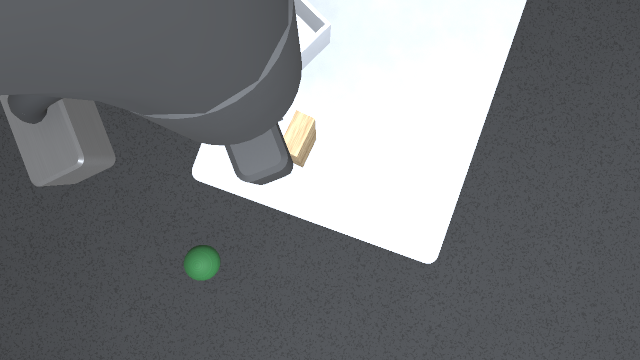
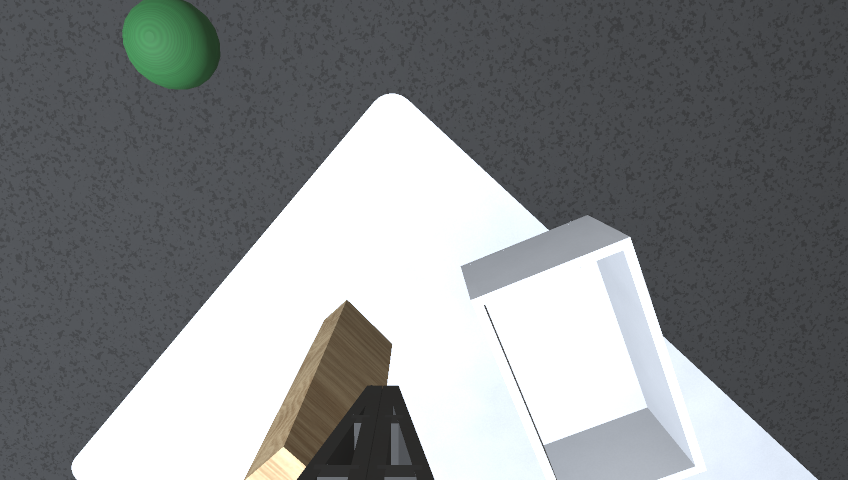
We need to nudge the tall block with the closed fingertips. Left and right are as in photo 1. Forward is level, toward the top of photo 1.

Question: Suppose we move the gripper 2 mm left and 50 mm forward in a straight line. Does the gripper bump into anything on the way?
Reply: No.
